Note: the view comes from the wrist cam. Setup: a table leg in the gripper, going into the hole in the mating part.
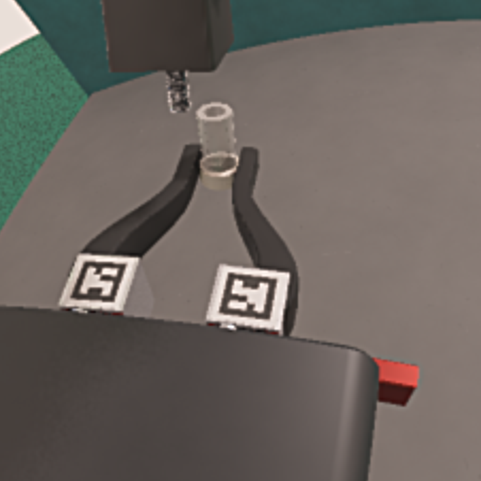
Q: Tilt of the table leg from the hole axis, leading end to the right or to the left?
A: Left
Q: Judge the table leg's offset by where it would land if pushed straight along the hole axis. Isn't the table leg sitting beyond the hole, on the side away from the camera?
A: Yes
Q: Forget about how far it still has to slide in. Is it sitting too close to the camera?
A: No
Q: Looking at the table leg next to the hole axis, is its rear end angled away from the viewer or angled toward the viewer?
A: Away
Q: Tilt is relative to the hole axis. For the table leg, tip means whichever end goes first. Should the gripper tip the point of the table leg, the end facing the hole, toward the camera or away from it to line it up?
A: Away from it
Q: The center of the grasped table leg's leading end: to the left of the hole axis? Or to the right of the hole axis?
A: Left
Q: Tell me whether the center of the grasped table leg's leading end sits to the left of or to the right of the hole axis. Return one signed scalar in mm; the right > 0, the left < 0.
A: -9.5
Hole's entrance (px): (214, 111)
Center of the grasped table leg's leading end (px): (180, 108)
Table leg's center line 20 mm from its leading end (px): (173, 47)
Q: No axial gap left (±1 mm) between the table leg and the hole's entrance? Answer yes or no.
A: Yes
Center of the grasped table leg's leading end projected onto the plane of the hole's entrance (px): (180, 109)
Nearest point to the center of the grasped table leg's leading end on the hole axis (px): (214, 110)
